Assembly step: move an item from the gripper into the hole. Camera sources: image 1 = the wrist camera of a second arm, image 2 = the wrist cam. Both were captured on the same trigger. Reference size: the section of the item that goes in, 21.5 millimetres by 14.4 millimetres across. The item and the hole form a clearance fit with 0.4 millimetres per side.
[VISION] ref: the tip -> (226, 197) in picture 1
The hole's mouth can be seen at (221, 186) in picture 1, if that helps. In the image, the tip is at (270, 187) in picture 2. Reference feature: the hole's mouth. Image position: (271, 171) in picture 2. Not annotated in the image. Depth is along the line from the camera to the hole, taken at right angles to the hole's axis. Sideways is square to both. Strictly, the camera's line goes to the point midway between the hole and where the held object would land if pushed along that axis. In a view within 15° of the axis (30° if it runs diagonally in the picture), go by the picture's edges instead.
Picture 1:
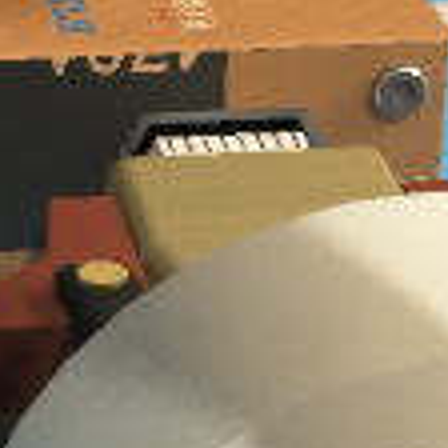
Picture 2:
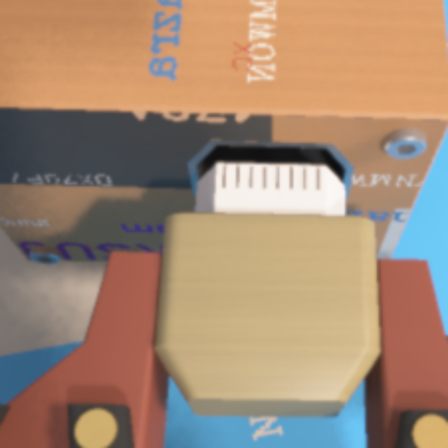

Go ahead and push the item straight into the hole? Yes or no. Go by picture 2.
Yes. It's lined up and straight, so guide it straight in.
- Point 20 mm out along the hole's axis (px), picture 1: (260, 274)
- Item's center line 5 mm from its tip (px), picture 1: (235, 218)
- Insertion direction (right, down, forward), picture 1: [-0.11, -0.41, 0.90]
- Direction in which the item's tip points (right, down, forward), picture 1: [-0.11, -0.41, 0.90]
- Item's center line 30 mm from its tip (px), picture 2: (267, 390)
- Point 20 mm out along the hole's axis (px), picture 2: (268, 299)
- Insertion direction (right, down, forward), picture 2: [0.01, -0.92, 0.40]
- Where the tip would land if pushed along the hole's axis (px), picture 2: (271, 172)
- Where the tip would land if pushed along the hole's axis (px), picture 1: (221, 186)
